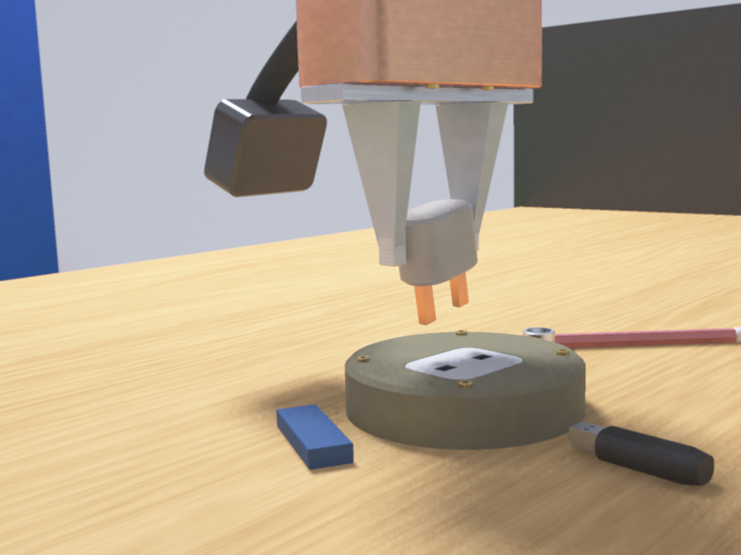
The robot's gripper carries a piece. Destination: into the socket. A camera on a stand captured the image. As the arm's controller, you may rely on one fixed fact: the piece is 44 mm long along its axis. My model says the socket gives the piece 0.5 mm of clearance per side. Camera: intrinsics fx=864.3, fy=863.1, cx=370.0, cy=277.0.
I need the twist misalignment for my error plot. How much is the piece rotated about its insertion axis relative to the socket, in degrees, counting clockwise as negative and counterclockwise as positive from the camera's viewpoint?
3°

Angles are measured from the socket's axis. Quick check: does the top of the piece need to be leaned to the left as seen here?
No.

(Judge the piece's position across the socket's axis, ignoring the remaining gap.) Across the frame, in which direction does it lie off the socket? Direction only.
left

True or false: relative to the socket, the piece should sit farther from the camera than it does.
False

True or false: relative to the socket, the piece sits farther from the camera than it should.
True

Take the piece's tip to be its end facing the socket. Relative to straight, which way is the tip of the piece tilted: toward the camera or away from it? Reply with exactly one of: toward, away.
away

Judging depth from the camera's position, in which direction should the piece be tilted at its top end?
Away from the camera's position
